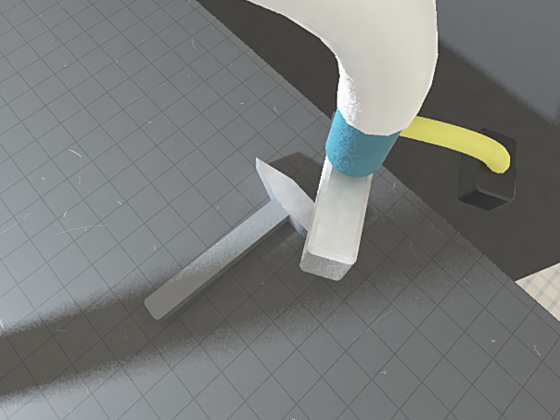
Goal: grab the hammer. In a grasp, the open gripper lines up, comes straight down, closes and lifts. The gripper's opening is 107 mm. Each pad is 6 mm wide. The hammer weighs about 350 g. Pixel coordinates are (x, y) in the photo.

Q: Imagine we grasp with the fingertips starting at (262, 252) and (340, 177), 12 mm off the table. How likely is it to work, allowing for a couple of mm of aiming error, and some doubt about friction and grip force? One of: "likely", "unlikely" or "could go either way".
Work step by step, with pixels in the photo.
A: Way in: clear.
The fingers overlap it by 12 mm from their tips.
Width at the pads: 23 mm
Once gripped, the pads press on it about 5° from head-on.
Weight: about 350 g
Center of mass: (286, 208), 17 mm horizontally from the middle of where it's gripped
The pads can hold that.
Answer: likely
